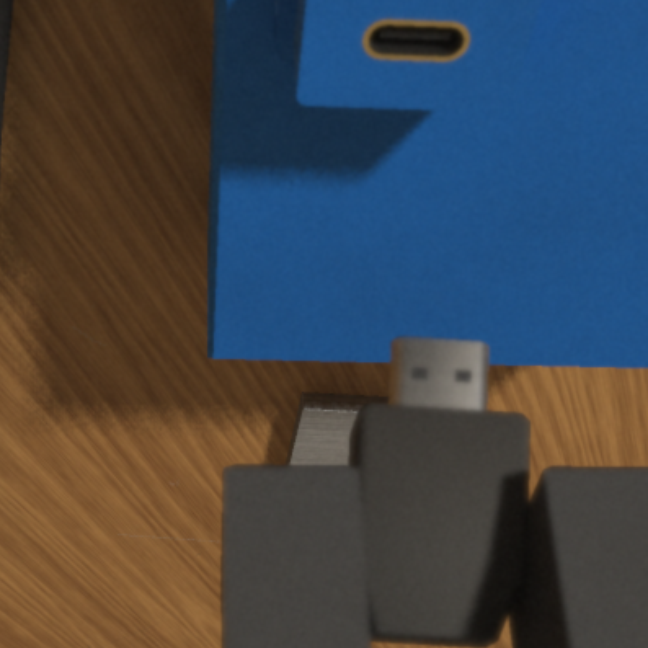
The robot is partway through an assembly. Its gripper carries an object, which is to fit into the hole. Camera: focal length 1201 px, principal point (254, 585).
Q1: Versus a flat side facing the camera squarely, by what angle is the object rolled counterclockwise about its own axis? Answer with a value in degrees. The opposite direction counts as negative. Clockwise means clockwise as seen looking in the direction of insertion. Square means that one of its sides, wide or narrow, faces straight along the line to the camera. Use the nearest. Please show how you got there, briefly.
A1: Across its tip, its midline runs from (392, 339) to (488, 345)
Square to the camera, that would run from (391, 342) to (489, 342)
So it's rolled about 10° clockwise
=> -10
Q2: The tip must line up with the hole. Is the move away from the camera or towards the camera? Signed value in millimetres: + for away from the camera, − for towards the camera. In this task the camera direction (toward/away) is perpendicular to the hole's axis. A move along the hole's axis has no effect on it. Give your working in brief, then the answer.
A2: Tip at (440, 342), hole at (416, 40)
Gap along the axis ≈ 32.2 mm
Pushed straight in, it lands at (410, 82)
Its miss has a component of 40.4 px away from the camera
Scale that way ≈ 8.78 px/mm
Offset = 40.4 / 8.78 = 4.6 mm
=> -4.6
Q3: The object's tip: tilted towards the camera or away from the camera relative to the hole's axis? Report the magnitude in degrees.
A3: 17° towards
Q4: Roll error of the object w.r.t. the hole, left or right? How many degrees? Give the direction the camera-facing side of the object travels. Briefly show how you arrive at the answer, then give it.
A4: Across its tip, its midline runs from (392, 339) to (488, 345)
Matched to the hole, that would run from (392, 338) to (487, 345)
So it's rolled about 1° left
=> 1° left
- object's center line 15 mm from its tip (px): (434, 514)
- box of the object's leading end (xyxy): [391, 334, 489, 349]
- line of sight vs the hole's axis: 38°
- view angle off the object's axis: 69°
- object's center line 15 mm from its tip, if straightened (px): (457, 491)
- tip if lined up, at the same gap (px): (447, 304)
